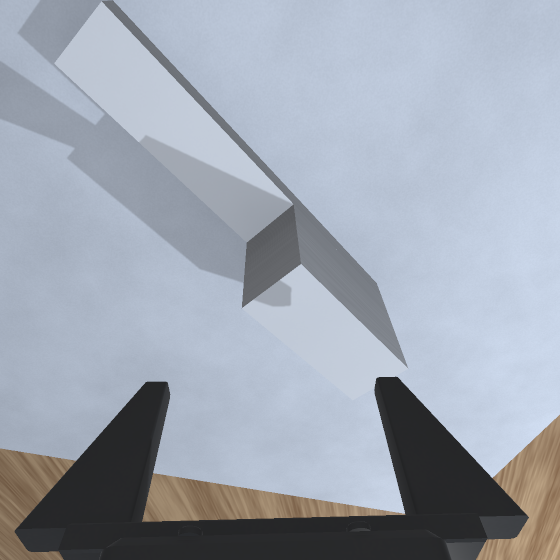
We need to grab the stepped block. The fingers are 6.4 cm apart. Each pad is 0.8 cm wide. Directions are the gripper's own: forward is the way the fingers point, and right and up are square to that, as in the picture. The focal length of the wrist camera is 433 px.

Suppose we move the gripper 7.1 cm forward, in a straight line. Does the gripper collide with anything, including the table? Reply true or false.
true

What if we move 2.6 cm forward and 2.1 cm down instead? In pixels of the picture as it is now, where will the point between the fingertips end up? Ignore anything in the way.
(272, 373)

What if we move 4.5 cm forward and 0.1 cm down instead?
(271, 301)

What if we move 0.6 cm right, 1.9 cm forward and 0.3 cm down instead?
(288, 351)

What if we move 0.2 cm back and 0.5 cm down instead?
(273, 402)

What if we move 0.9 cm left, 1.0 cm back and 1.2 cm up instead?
(239, 386)

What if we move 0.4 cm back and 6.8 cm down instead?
(274, 513)

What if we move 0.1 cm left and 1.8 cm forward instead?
(269, 347)
